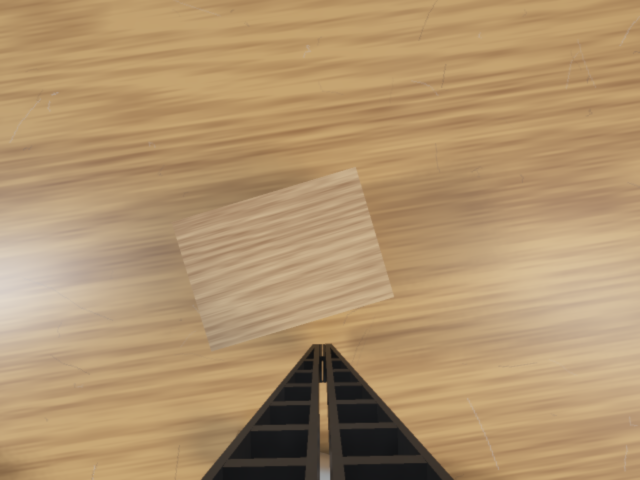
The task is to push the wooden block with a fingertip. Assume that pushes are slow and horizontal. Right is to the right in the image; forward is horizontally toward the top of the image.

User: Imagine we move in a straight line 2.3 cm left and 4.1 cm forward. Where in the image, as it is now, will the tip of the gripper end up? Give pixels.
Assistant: [277, 277]

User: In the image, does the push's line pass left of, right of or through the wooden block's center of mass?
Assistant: Left of it

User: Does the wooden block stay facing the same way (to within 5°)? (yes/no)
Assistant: no
